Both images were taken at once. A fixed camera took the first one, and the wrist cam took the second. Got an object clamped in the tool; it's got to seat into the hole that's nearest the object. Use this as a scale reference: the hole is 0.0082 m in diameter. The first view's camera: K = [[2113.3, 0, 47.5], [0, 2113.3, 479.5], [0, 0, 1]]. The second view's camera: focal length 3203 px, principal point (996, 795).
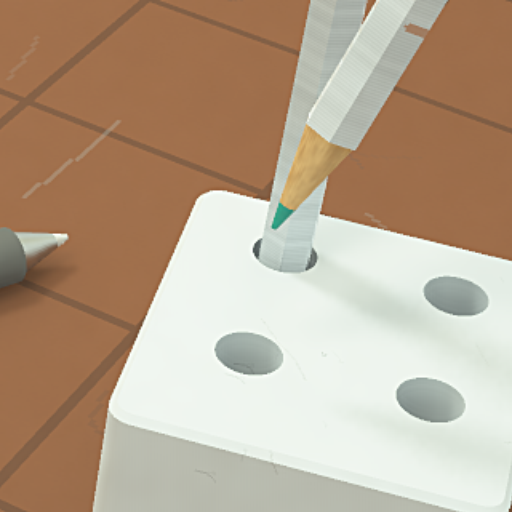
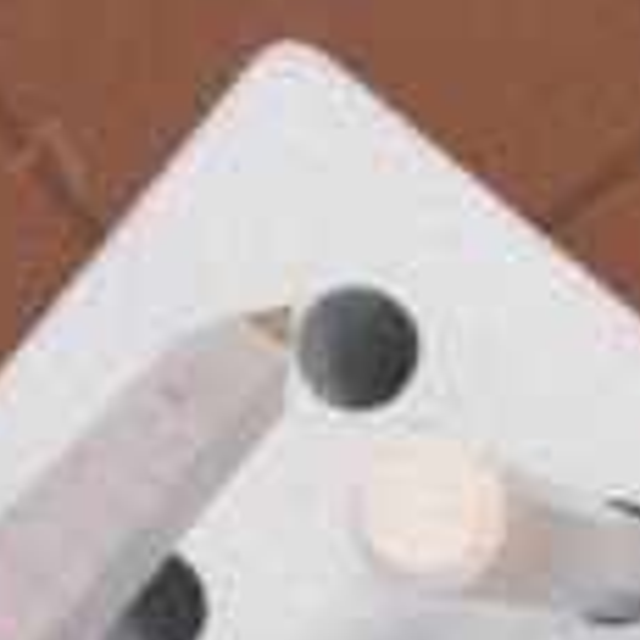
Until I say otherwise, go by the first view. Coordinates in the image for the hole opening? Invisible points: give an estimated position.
(249, 353)
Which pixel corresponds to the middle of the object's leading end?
(273, 228)
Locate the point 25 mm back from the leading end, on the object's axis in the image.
(388, 38)
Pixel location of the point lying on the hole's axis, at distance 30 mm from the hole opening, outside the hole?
(293, 137)
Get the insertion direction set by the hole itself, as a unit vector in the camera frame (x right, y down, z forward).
[-0.10, 0.74, 0.66]
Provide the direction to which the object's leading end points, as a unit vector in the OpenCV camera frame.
[-0.43, 0.75, 0.50]
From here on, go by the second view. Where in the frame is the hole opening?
(356, 348)
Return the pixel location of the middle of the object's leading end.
(288, 311)
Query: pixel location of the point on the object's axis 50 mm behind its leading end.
(27, 602)
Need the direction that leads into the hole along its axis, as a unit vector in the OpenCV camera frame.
[0.01, -0.04, 1.00]
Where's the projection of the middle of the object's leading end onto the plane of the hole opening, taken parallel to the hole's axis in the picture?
(351, 342)
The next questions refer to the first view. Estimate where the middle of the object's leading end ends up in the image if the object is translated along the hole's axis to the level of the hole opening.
(247, 355)
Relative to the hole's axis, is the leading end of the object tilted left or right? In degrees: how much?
left, 18°
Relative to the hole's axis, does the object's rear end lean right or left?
right
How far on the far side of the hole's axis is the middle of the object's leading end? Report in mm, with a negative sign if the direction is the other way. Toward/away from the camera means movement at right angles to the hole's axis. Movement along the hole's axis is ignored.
-0.5
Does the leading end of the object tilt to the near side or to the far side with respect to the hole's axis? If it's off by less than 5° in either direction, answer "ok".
near side
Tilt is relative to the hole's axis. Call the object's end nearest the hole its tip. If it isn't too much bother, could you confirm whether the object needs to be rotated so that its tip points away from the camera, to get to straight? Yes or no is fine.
Yes
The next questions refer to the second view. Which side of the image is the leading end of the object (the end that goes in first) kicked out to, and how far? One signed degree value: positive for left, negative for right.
-2°
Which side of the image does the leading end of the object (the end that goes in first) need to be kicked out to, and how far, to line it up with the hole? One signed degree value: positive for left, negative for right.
2°
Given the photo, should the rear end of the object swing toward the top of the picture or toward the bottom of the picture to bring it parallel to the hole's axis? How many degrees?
up, 21°
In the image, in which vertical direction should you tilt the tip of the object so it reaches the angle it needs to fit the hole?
Down
